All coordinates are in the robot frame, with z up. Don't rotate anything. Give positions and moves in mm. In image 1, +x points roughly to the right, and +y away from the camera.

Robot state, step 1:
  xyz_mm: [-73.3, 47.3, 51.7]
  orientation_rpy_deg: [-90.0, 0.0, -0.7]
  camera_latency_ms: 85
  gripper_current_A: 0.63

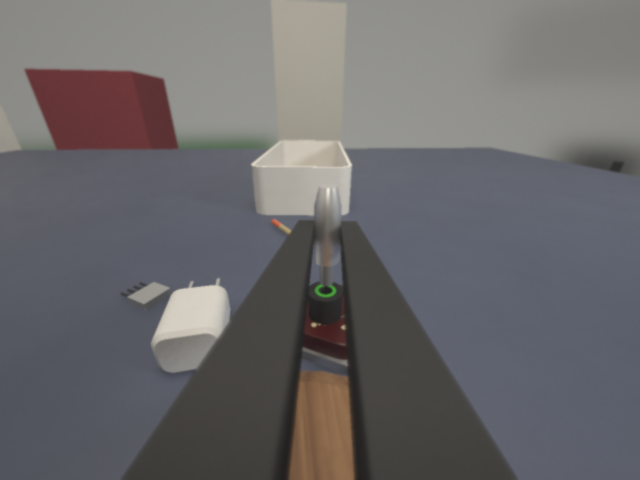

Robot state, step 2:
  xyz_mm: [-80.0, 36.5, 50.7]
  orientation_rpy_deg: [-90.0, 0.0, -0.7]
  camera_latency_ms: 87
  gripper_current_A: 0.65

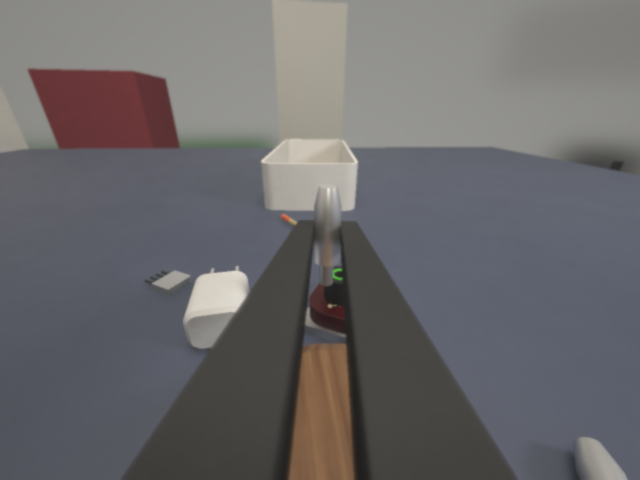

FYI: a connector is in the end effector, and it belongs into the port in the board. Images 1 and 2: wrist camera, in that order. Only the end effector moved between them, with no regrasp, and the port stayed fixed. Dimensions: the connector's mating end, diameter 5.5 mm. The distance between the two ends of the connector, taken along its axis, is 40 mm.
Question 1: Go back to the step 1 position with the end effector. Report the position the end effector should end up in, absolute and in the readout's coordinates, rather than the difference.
[-73.3, 47.3, 51.7]
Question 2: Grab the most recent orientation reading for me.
[-90.0, 0.0, -0.7]
